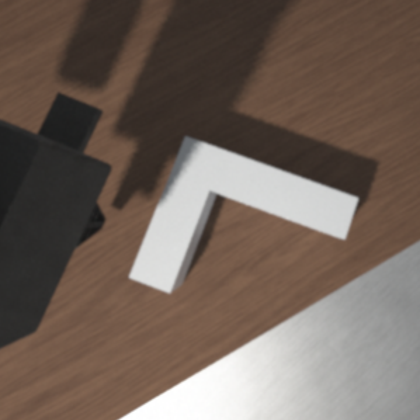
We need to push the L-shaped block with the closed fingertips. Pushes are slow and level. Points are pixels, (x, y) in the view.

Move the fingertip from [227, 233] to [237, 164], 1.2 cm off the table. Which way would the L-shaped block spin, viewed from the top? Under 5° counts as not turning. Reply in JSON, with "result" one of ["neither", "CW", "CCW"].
{"result": "neither"}

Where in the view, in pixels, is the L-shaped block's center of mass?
[232, 204]

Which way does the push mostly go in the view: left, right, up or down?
up
